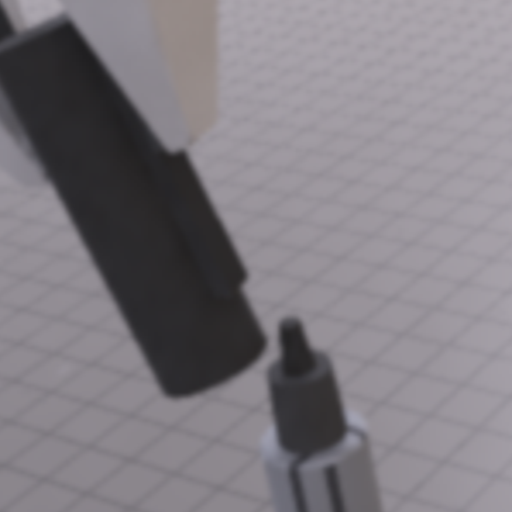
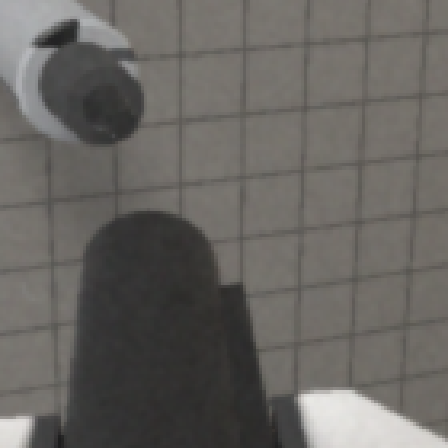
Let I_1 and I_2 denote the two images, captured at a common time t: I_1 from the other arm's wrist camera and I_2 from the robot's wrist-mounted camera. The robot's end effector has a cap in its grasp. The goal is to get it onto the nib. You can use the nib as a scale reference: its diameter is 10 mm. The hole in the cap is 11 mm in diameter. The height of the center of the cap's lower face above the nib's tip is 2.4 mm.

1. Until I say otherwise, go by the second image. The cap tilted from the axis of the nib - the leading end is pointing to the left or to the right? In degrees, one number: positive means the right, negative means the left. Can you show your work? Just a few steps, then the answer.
Leading end at [149, 272]
20 mm back along its center line: [151, 377]
If it were straight, that would be at [219, 362]
The difference has a component of 64.1 px to the left
At about 10.81 px/mm, that's 64.1 / 10.81 = 5.9 mm
Its tail end leans asin(5.9 / 20) = 17° that way, so its leading end points to the right
=> 17

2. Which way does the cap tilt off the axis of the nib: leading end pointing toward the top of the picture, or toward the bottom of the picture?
Up

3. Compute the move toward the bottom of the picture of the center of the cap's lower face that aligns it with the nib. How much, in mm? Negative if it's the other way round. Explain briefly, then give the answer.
Leading end at [149, 272], nib at [124, 125]
Gap along the axis ≈ 2.4 mm
Pushed straight on, it lands at [142, 263]
Its miss has a component of 139.8 px toward the bottom of the picture
Scale that way ≈ 8.97 px/mm
Offset = 139.8 / 8.97 = 15.6 mm
=> -15.6
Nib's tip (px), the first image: [289, 321]
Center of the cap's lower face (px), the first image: [216, 367]
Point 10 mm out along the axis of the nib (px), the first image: [275, 254]
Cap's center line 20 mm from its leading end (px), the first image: [143, 226]
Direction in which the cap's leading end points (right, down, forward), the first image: [0.39, 0.88, 0.29]
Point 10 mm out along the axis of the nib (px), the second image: [154, 155]
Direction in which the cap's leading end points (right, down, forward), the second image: [0.01, -0.34, 0.94]
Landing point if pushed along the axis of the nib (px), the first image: [220, 384]

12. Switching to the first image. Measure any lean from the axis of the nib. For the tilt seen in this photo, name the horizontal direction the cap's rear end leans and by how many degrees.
Left, 14°

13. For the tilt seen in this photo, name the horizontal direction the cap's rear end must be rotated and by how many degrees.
Right, 14°
